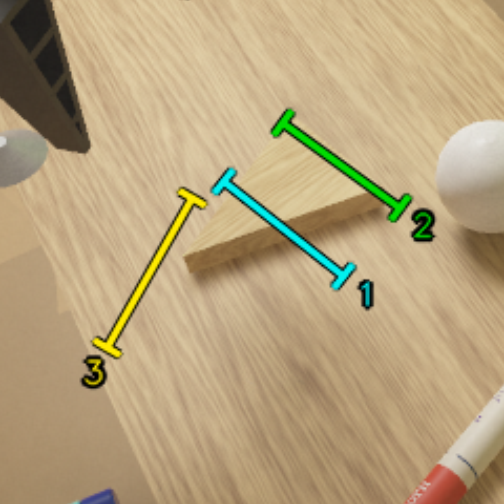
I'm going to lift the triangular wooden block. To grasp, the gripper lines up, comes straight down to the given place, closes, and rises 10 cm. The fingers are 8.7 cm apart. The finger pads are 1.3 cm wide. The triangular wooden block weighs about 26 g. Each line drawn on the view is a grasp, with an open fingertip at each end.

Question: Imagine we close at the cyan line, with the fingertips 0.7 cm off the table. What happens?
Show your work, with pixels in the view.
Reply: Open fingertips: [223, 181] and [343, 276]
Way in: clear.
The fingers overlap it by 0.6 cm from their tips.
Width at the pads: 3.6 cm
Once gripped, the pads press on it about 20° from head-on.
Weight: about 26 g
Center of mass: [289, 192], 1.7 cm horizontally from the middle of where it's gripped
The pads can hold that.
Answer: It's held firmly, and lifts cleanly.
